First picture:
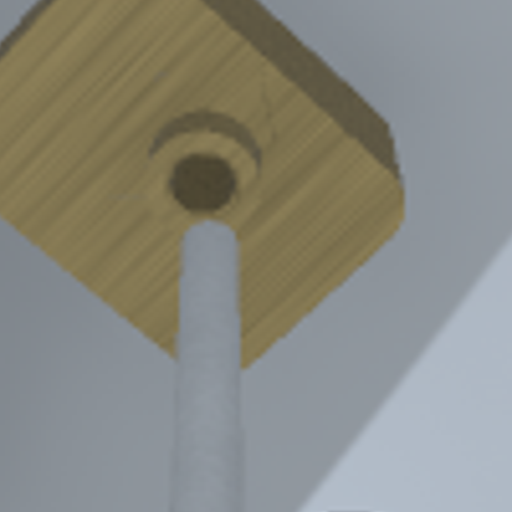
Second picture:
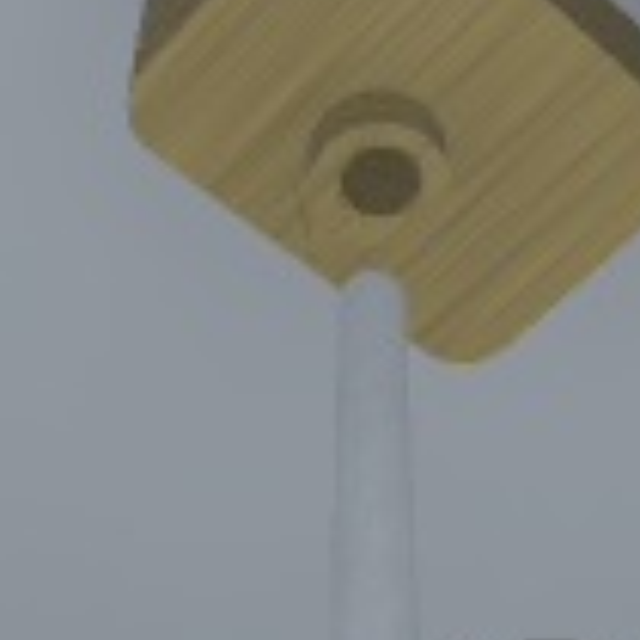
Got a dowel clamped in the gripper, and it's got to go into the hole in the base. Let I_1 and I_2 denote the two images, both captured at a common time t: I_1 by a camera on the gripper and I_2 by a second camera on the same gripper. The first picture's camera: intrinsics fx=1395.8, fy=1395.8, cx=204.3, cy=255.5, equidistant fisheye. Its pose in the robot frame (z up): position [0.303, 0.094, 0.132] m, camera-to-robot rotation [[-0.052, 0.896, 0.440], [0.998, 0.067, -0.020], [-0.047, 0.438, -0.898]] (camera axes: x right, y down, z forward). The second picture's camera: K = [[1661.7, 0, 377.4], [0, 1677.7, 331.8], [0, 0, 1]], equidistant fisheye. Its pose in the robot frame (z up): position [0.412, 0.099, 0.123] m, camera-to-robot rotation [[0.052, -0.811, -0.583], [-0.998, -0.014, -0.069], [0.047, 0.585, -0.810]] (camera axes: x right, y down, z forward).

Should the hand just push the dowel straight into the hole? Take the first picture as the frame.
No. Swing the dowel's back end 3° left and 4° to the near side, pivoting on its tip. Shift the dowel 1.2 mm left and 0.7 mm to the far side. Then slide it straight in.
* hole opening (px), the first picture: (202, 185)
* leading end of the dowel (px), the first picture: (209, 245)
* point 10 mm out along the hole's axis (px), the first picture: (196, 234)
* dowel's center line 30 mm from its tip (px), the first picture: (207, 493)
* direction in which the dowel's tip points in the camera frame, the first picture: [0.01, -0.50, 0.87]
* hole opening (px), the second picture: (380, 186)
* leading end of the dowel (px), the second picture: (371, 300)
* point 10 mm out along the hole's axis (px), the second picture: (388, 263)
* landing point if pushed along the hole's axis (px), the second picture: (363, 194)
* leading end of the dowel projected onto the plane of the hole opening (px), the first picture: (216, 179)
